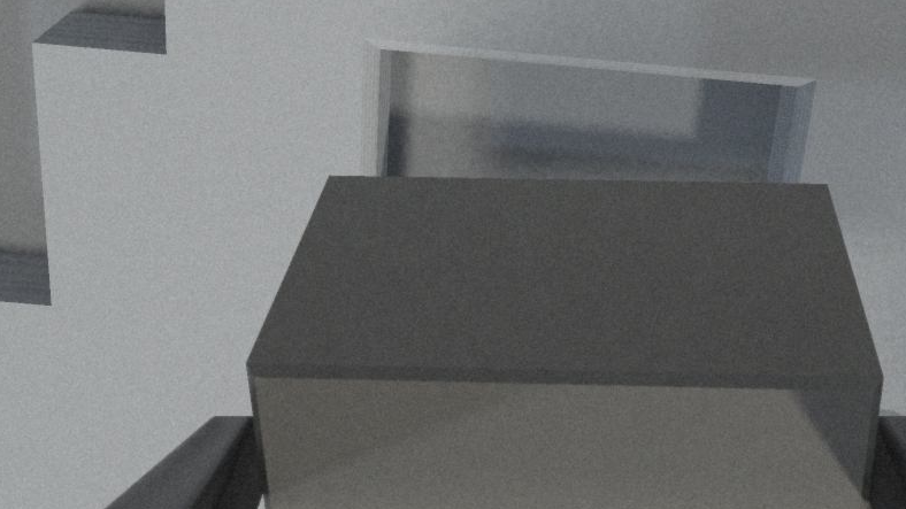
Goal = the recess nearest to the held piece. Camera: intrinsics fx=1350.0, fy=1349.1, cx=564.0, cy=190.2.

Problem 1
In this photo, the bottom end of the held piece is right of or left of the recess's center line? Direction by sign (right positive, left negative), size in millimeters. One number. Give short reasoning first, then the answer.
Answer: Leading end at [576, 276], recess at [580, 168]
Gap along the axis ≈ 36.4 mm
Pushed straight in, it lands at [579, 160]
Its miss has a component of 1.4 px left
Scale that way ≈ 6.9 px/mm
Offset = 1.4 / 6.9 = 0.2 mm
So: -0.2

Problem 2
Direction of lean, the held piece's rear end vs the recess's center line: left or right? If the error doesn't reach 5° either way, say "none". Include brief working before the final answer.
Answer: Leading end at [576, 276]
30 mm back along its center line: [566, 429]
If it were straight, that would be at [573, 415]
The difference has a component of 6.8 px left
At about 10.0 px/mm, that's 6.8 / 10.0 = 0.7 mm
Its rear end leans asin(0.7 / 30) = 1° that way, so its leading end points right
So: none

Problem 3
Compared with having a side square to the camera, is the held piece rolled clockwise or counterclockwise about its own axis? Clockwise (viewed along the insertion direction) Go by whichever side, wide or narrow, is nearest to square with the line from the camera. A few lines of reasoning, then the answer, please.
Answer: Across its leading end, its midline runs from [347, 271] to [808, 280]
Square to the camera, that would run from [346, 261] to [807, 291]
So it's rolled about 3° counterclockwise
So: Counterclockwise

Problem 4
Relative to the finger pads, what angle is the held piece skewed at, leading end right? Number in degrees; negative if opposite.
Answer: 2

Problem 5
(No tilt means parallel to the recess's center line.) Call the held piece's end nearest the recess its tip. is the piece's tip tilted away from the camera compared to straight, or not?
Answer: no

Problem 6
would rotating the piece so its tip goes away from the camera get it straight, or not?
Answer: yes

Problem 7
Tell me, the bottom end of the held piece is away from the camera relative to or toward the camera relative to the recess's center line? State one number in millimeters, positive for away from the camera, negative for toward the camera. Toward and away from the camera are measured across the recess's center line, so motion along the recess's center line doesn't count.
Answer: -1.3

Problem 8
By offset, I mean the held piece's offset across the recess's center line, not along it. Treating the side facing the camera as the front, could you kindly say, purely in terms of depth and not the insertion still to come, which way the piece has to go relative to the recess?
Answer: Toward the back

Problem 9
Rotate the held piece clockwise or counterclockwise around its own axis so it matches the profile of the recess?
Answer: Clockwise

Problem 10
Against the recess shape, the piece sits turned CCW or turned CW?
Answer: CCW
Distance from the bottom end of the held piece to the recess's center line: 1.3 mm
